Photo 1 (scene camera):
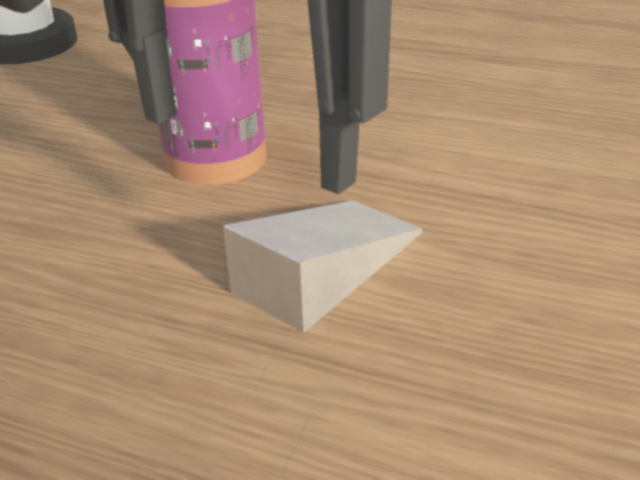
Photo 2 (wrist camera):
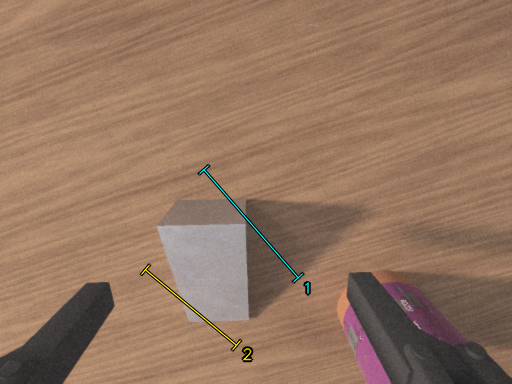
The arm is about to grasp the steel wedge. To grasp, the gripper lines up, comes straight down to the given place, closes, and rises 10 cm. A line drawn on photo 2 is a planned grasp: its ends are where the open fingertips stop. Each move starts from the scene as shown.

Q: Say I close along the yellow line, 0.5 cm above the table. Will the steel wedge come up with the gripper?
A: No

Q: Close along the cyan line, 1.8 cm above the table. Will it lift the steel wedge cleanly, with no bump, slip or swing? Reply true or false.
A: false

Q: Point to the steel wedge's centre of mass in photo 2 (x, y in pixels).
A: [212, 256]
